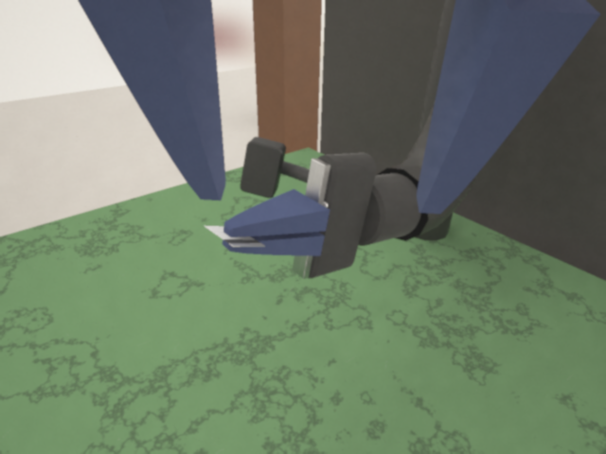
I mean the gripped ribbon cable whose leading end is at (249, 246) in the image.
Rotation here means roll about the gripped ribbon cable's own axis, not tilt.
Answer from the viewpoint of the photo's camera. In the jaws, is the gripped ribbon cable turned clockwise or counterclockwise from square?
Clockwise
